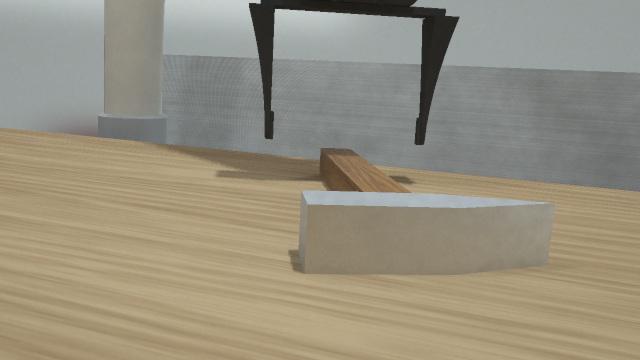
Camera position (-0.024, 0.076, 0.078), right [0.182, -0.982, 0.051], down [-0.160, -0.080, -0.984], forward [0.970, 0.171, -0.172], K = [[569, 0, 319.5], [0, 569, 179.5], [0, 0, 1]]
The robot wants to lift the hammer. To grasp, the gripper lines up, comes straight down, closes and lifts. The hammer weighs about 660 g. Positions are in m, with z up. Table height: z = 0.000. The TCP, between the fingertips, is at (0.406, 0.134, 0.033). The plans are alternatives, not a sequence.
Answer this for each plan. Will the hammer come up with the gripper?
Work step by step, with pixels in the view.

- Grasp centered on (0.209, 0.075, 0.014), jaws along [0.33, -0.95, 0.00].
Open fingertips: (284, 240) and (539, 242)
Their height above the table: 0.014 m
Way in: clear.
The fingers overlap it by 0.015 m from their tips.
They meet a corner or a slope.
That's too steep for friction to hold.
Answer: No

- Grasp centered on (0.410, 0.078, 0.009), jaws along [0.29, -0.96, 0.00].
Open fingertips: (345, 174) and (486, 178)
Their height above the table: 0.009 m
Way in: a finger hits the hammer at (345, 157).
Answer: No
